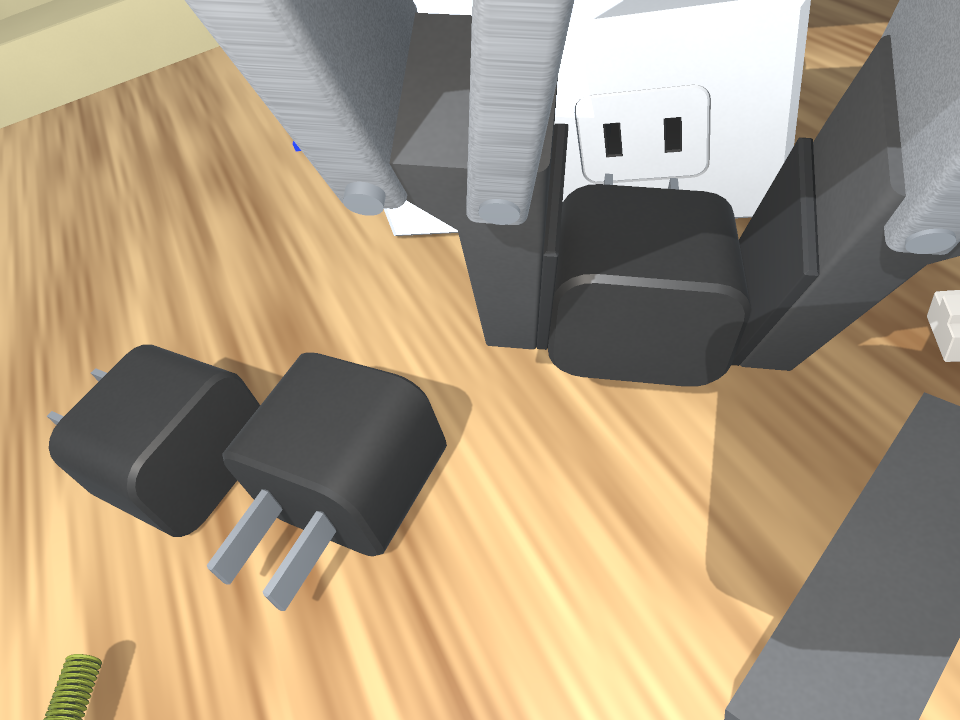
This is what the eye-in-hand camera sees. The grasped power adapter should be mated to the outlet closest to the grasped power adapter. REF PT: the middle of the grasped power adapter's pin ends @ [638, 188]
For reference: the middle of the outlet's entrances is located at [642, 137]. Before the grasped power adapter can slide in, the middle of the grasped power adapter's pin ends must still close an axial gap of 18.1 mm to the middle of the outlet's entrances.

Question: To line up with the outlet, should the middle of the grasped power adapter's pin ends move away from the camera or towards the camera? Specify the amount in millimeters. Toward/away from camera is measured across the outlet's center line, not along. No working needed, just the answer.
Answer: 0 mm

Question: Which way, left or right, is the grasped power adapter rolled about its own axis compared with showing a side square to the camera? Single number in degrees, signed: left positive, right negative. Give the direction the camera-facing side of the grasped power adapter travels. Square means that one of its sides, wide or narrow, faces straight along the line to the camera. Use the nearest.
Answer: -11

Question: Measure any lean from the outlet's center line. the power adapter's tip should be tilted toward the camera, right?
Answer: yes

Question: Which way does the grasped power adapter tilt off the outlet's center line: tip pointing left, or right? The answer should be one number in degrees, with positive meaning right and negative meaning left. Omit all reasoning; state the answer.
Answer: -4

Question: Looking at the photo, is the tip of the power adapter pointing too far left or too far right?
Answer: It's pointing too far left.

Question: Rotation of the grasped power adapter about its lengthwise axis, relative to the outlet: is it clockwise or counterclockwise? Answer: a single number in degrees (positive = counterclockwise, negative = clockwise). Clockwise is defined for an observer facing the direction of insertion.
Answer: -12

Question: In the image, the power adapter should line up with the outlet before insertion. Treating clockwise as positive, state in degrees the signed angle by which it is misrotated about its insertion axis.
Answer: +12°
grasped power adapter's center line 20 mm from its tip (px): [641, 251]
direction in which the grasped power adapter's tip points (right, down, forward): [0.12, -0.74, 0.66]
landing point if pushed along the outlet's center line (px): [642, 137]
